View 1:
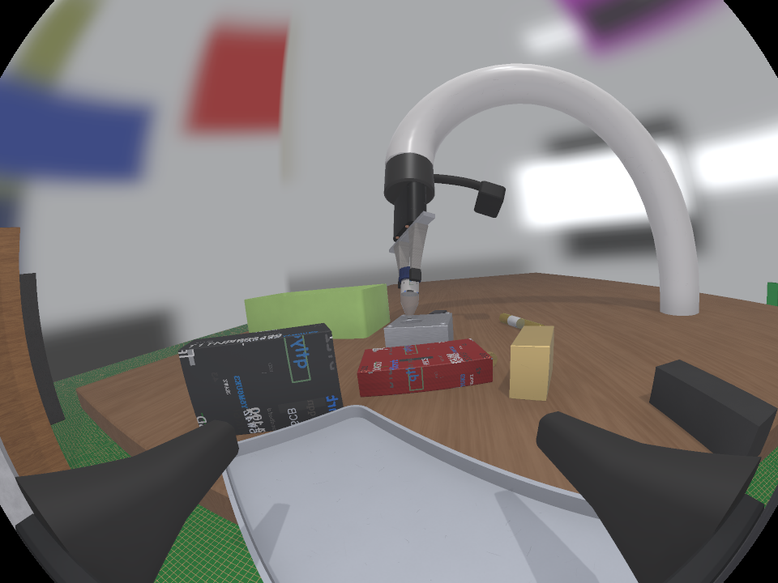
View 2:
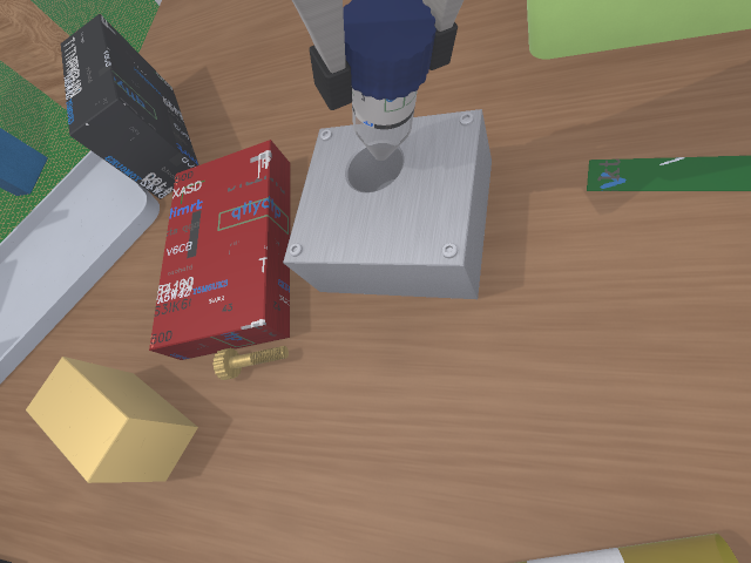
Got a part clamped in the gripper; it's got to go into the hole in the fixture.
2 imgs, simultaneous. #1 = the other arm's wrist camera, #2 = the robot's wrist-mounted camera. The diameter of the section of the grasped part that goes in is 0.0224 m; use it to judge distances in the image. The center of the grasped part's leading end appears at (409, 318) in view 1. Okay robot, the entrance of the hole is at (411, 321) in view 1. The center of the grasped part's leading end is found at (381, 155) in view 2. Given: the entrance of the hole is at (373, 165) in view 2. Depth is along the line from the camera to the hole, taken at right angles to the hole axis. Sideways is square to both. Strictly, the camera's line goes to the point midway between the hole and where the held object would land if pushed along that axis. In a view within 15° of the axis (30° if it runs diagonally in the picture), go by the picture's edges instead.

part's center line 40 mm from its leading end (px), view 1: (409, 287)
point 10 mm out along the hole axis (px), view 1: (410, 313)
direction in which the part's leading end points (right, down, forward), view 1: [-0.03, 0.96, -0.28]
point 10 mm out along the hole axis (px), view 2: (365, 150)
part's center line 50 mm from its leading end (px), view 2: (385, 59)
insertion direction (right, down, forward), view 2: [0.35, 0.38, 0.86]
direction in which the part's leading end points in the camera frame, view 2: [-0.02, 0.32, 0.95]
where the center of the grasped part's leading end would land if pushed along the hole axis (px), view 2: (383, 159)
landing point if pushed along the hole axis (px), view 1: (409, 320)
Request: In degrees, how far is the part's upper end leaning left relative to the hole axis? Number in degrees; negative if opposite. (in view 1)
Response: -6
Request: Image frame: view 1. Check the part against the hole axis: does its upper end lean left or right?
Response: right
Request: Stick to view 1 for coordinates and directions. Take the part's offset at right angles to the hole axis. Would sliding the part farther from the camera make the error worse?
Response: Yes
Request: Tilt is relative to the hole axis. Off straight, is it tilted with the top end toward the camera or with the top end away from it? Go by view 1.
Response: Top away
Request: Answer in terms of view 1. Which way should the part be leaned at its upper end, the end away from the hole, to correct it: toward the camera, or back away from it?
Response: Toward the camera
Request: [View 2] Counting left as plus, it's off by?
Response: -4.7 mm
